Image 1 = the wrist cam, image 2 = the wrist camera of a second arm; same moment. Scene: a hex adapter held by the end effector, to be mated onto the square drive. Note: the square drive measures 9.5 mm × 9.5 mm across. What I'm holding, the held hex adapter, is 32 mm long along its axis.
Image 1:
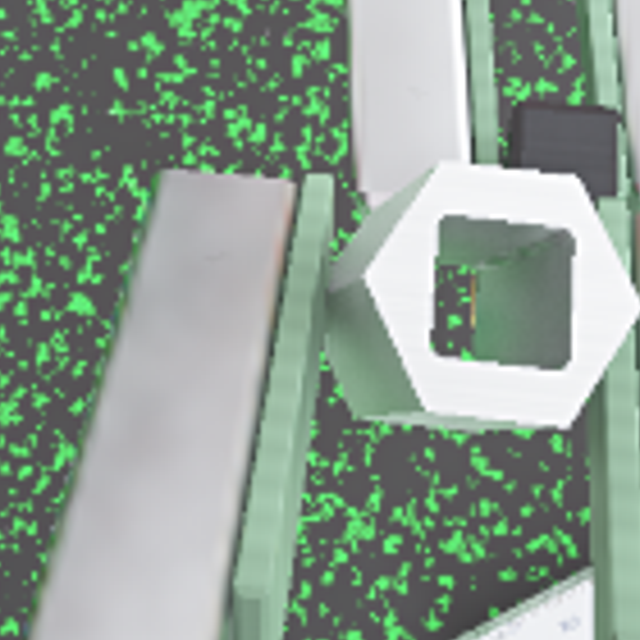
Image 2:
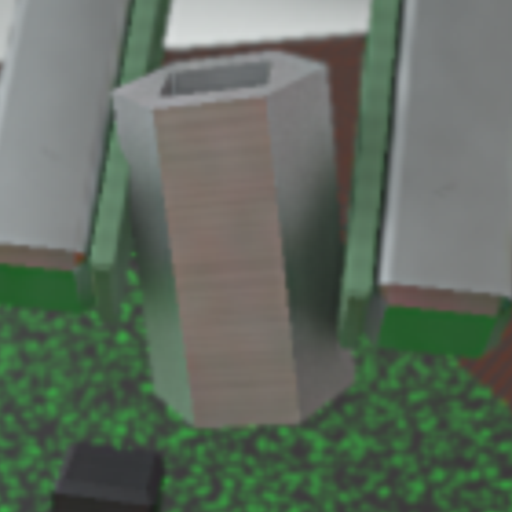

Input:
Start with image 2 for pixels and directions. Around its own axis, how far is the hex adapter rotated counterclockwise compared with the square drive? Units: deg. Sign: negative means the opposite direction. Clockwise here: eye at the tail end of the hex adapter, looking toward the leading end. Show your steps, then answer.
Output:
Across its leading end, its midline runs from [161, 395] to [349, 384]
Matched to the square drive, that would run from [161, 395] to [349, 384]
So it's rolled about 0°
Final answer: 0
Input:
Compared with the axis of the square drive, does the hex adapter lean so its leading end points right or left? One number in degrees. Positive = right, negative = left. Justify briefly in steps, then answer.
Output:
Leading end at [253, 390]
30 mm back along its center line: [219, 99]
If it were straight, that would be at [285, 98]
The difference has a component of 65.7 px left
At about 10.98 px/mm, that's 65.7 / 10.98 = 6.0 mm
Its tail end leans asin(6.0 / 30) = 12° that way, so its leading end points right
Final answer: +12
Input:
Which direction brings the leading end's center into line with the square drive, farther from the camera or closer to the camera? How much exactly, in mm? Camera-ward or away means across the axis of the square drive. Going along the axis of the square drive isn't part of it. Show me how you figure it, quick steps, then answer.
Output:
Leading end at [253, 390], square drive at [110, 465]
Gap along the axis ≈ 2.1 mm
Pushed straight on, it lands at [251, 408]
Its miss has a component of 70.5 px farther from the camera
Scale that way ≈ 4.74 px/mm
Offset = 70.5 / 4.74 = 14.9 mm
Final answer: 14.9 mm closer
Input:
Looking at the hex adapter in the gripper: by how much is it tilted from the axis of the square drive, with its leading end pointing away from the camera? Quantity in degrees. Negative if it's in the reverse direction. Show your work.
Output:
If it were straight, the hex adapter would be seen about 65° from end-on
It's seen about 65° from end-on
Its tail end leans 65 - 65 = 0°
Final answer: 0
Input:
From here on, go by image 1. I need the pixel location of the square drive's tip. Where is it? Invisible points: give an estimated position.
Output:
[565, 154]
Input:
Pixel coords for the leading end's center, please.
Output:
[417, 320]
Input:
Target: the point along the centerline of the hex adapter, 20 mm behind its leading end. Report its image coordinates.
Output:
[467, 304]
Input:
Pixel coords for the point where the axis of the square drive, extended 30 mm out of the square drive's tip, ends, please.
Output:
[589, 87]
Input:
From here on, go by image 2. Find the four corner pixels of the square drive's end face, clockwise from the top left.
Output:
[75, 440], [158, 451], [147, 491], [61, 479]
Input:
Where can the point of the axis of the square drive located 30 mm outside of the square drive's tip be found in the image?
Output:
[131, 157]
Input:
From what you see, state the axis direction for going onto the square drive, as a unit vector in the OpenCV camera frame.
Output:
[-0.01, 0.91, 0.41]
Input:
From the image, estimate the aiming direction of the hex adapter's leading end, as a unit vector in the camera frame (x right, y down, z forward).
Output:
[0.18, 0.92, 0.35]
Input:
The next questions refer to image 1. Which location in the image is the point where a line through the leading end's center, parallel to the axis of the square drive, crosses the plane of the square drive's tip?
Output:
[418, 322]
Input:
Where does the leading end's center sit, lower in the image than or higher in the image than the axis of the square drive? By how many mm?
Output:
14.3 mm lower
